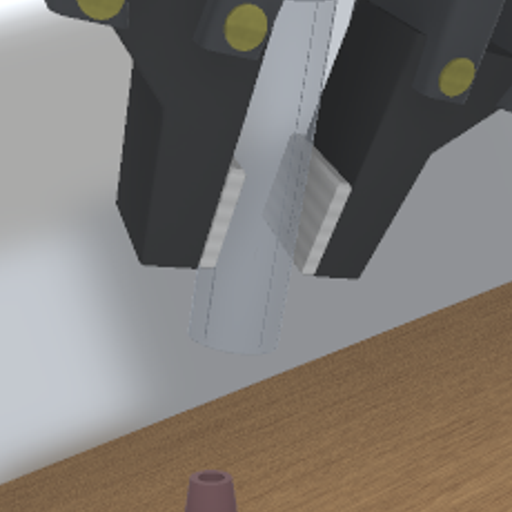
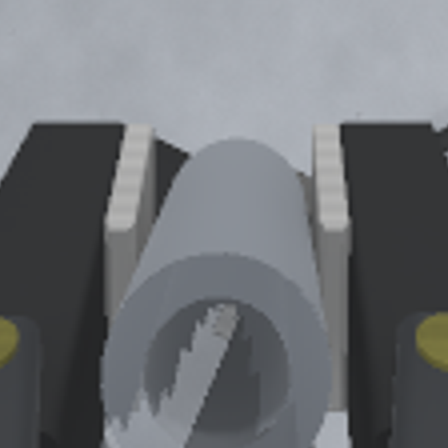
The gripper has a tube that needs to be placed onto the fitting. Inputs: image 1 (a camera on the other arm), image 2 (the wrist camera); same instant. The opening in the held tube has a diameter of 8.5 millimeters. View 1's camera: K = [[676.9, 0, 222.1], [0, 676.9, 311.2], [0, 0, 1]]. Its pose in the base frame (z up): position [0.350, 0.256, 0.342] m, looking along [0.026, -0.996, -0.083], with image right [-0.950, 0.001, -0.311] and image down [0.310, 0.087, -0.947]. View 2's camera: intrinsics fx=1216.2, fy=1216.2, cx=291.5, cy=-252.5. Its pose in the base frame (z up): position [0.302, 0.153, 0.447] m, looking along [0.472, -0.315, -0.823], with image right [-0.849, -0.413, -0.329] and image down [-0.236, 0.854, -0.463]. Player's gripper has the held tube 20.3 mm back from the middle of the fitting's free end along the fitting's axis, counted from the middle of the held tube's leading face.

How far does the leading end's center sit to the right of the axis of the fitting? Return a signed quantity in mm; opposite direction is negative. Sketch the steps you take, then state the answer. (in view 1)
Leading end at (232, 340), fitting at (211, 477)
Gap along the axis ≈ 20.3 mm
Pushed straight on, it lands at (232, 471)
Its miss has a component of 21.2 px to the right
Scale that way ≈ 6.61 px/mm
Offset = 21.2 / 6.61 = 3.2 mm
So: 3.2
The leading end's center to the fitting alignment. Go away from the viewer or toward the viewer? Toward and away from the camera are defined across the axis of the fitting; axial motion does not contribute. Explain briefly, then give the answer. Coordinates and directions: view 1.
Leading end at (232, 340), fitting at (211, 477)
Gap along the axis ≈ 20.3 mm
Pushed straight on, it lands at (232, 471)
Its miss has a component of 5.5 px away from the viewer
Scale that way ≈ 2.35 px/mm
Offset = 5.5 / 2.35 = 2.3 mm
So: toward
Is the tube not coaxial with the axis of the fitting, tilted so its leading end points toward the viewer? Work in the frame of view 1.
no
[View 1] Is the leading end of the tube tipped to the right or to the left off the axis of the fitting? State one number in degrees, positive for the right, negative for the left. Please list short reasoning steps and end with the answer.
Leading end at (232, 340)
30 mm back along its center line: (264, 135)
If it were straight, that would be at (233, 135)
The difference has a component of 30.3 px to the right
At about 7.06 px/mm, that's 30.3 / 7.06 = 4.3 mm
Its rear end leans asin(4.3 / 30) = 8° that way, so its leading end points to the left
So: -8
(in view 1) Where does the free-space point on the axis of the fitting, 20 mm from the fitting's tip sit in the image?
(211, 345)
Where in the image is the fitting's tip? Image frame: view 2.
(220, 214)
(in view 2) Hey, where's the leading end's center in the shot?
(236, 209)
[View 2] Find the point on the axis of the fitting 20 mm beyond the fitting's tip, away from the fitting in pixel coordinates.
(197, 218)
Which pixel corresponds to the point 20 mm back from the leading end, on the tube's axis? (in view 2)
(230, 257)
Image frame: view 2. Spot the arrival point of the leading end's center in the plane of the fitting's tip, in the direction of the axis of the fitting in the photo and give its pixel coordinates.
(254, 206)
